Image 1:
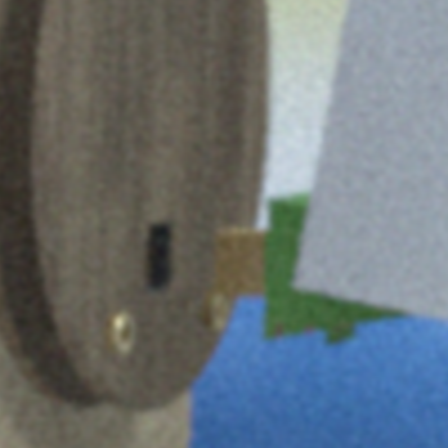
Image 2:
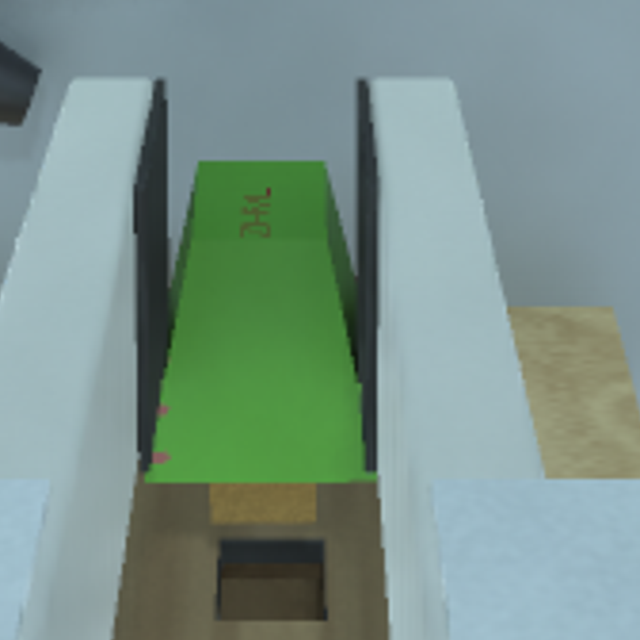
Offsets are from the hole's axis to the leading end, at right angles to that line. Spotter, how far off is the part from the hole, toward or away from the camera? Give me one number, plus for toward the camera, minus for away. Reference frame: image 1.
-0.6 mm
